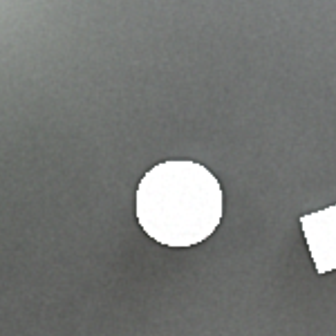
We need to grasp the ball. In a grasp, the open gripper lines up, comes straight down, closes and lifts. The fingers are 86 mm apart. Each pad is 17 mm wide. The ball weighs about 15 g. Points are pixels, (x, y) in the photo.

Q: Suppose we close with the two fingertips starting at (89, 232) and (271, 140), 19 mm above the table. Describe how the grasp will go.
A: It's held firmly, and lifts cleanly.
